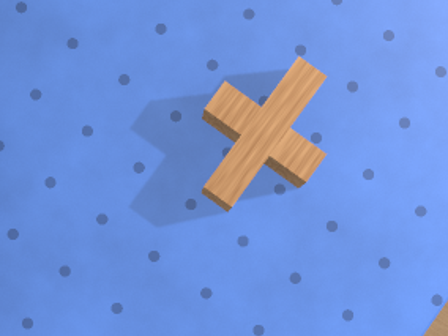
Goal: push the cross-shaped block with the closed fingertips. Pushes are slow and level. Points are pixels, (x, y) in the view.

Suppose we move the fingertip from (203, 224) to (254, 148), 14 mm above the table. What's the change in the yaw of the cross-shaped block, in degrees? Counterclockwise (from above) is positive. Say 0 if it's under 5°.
0

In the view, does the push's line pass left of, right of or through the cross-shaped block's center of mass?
Through it

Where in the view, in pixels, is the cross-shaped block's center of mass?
(262, 135)

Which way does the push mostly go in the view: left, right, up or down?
up
